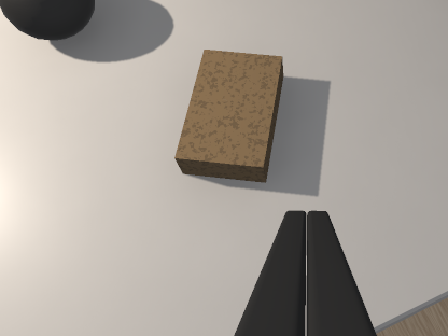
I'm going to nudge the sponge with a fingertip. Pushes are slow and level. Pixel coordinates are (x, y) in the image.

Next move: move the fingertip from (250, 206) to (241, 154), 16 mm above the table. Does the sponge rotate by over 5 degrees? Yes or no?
No
